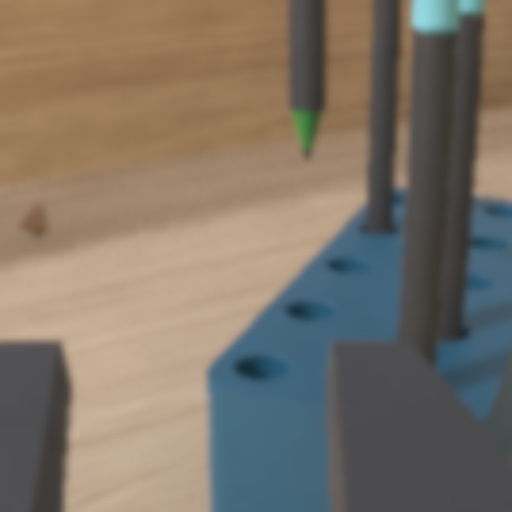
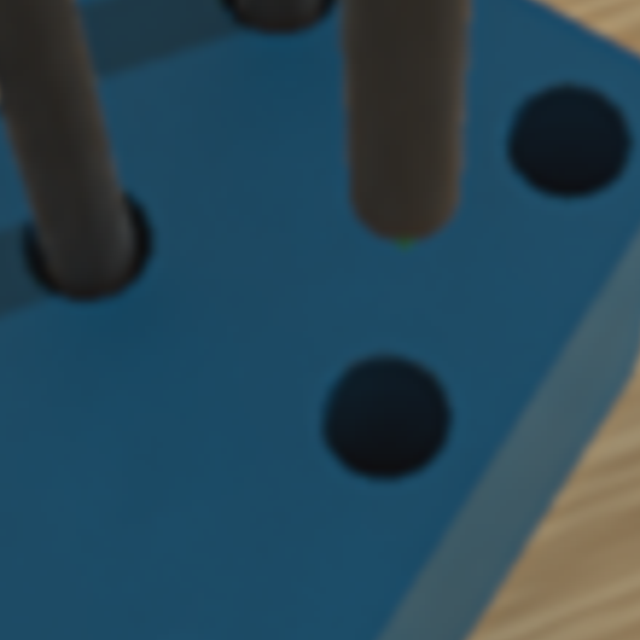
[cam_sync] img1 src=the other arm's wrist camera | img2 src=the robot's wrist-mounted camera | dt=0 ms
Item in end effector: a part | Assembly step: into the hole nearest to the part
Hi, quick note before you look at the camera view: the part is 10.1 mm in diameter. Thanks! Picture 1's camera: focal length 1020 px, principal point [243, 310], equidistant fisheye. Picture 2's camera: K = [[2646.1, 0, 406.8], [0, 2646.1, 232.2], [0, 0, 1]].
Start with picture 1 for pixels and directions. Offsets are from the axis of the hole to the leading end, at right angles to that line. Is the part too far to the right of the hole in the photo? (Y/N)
N

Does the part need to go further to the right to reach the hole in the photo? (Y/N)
Y

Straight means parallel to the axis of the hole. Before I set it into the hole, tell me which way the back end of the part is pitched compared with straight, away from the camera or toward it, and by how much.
Away from the camera by 3.1°

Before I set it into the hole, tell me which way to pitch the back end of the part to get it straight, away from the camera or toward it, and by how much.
Toward the camera by 3.1°
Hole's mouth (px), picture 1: [310, 309]
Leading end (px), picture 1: [307, 160]
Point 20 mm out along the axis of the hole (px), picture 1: [311, 245]
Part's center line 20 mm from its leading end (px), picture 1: [307, 88]
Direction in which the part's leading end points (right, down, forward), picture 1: [0.01, 0.94, 0.34]
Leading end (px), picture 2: [404, 244]
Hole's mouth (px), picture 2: [384, 417]
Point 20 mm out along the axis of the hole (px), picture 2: [383, 353]
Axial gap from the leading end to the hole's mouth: 45.3 mm
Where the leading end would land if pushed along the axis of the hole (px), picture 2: [404, 404]
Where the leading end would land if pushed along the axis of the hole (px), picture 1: [304, 312]

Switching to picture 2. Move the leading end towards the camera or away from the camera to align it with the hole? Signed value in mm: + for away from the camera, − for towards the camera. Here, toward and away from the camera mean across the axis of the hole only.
-1.4
